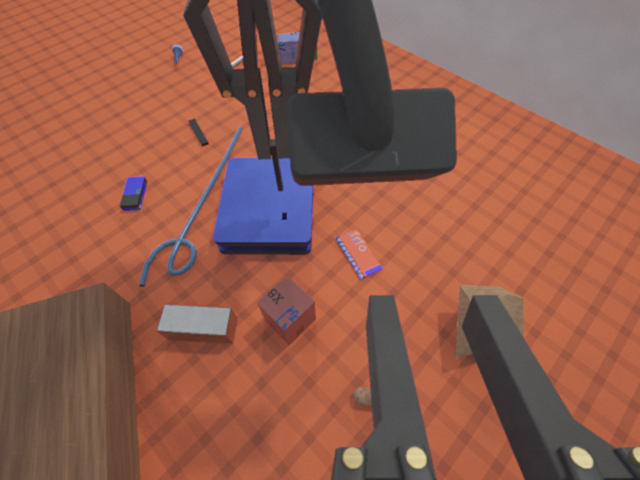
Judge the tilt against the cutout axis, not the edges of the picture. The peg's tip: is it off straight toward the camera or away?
Toward, by 6°.
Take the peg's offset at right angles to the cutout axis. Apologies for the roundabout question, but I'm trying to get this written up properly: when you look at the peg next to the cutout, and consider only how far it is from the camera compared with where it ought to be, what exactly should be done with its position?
Move it closer to the camera
